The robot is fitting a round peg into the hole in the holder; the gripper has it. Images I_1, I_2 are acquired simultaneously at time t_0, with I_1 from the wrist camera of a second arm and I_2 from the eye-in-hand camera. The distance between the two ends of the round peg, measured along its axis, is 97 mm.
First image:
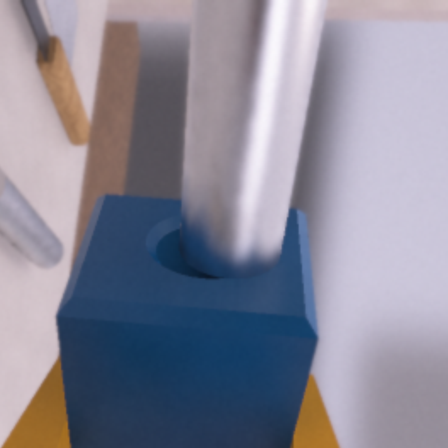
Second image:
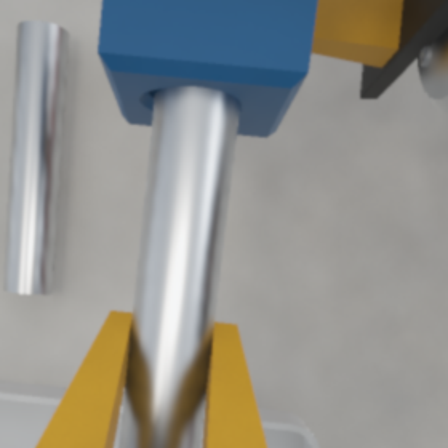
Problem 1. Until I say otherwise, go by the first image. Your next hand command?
Move the round peg 4.4 mm to the left and 1.6 mm further from the camera. Then slide it straight in.

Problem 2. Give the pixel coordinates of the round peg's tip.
(229, 249)

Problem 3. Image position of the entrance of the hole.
(207, 243)

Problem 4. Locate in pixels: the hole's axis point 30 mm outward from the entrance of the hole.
(221, 77)

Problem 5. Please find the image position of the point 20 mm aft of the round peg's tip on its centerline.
(241, 145)

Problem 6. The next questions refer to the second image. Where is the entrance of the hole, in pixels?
(190, 105)

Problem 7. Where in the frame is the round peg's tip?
(197, 101)

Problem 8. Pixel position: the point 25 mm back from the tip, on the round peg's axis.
(184, 214)

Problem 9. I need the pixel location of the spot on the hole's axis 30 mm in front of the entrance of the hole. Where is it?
(175, 237)

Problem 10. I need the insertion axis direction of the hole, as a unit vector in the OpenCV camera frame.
[0.11, -0.99, -0.11]

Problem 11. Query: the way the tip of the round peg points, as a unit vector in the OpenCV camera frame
[0.11, -0.99, -0.11]

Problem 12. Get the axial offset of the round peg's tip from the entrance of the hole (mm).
0.1

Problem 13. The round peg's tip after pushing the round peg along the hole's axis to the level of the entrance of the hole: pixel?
(197, 100)

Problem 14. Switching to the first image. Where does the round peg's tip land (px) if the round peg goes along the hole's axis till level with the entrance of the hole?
(229, 250)
